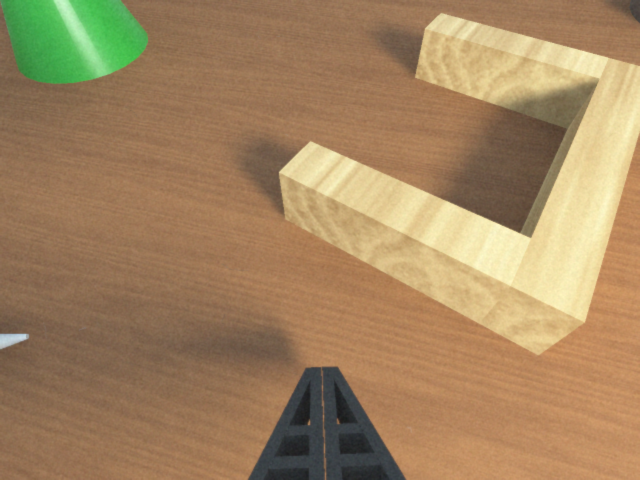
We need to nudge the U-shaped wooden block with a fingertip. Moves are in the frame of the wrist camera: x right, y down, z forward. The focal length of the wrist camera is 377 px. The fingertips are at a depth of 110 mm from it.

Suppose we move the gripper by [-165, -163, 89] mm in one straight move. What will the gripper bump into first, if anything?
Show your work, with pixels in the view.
Path of the gripper's tip: [322, 383] to [9, 11]
Height above the table: 16 mm to 39 mm
Nothing is in the way.
Answer: Nothing

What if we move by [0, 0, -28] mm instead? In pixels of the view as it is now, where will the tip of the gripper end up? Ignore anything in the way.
[323, 432]

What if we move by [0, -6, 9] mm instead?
[322, 352]
